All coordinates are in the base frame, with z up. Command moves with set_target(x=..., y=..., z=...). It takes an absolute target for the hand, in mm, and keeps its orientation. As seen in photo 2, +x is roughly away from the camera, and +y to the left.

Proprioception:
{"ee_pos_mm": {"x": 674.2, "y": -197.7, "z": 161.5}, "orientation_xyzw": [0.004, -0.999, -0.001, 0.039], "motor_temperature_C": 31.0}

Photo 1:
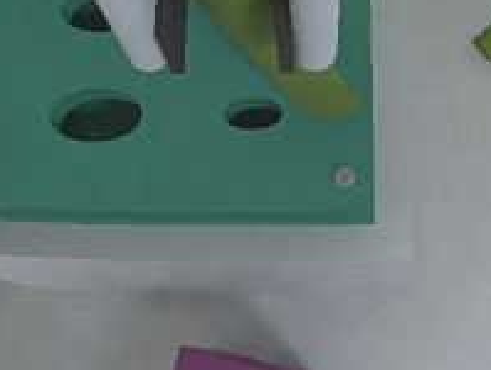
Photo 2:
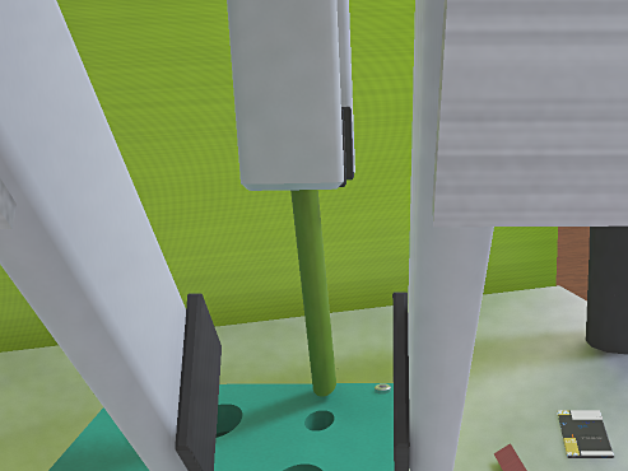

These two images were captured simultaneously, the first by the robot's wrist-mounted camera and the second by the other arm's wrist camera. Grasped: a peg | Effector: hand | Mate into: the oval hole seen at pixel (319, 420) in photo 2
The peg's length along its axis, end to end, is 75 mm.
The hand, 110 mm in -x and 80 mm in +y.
set_target(x=564.2, y=-117.7, z=161.5)
